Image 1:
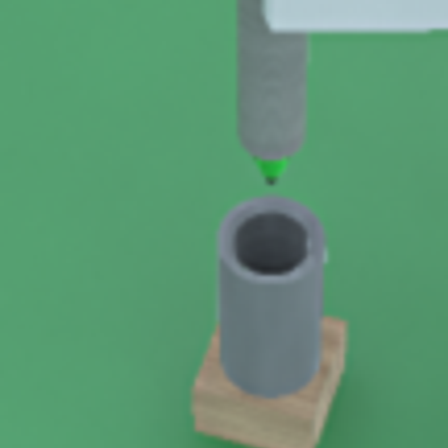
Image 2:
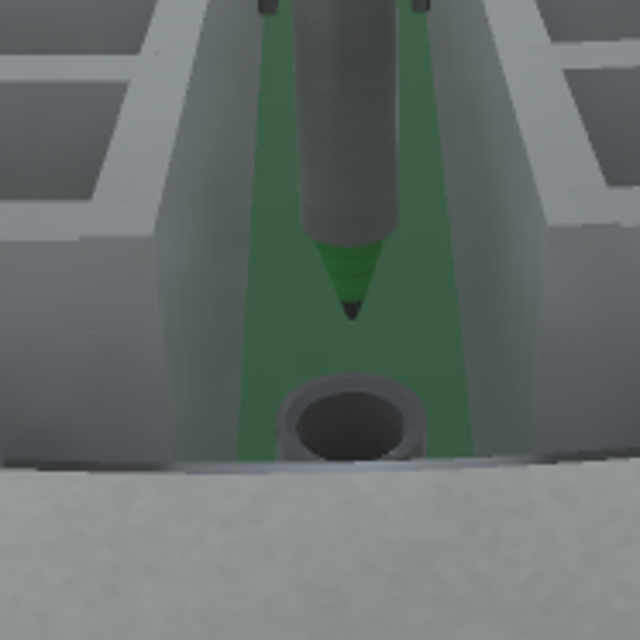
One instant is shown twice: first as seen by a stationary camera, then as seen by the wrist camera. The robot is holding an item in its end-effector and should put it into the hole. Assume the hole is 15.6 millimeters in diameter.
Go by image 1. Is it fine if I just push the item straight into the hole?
Yes. It's lined up and straight, so push it straight in.
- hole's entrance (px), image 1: (271, 239)
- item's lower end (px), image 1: (271, 182)
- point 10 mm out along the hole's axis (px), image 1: (271, 210)
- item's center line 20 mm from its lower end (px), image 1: (271, 120)
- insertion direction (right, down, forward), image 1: [0.02, 0.55, 0.84]
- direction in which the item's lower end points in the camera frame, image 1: [0.02, 0.55, 0.84]
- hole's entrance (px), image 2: (351, 419)
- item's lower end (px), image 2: (352, 317)
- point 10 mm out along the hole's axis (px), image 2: (349, 366)
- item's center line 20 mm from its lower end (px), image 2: (349, 194)
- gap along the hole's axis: 18.8 mm
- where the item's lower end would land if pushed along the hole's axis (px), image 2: (354, 419)
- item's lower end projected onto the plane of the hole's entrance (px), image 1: (271, 237)
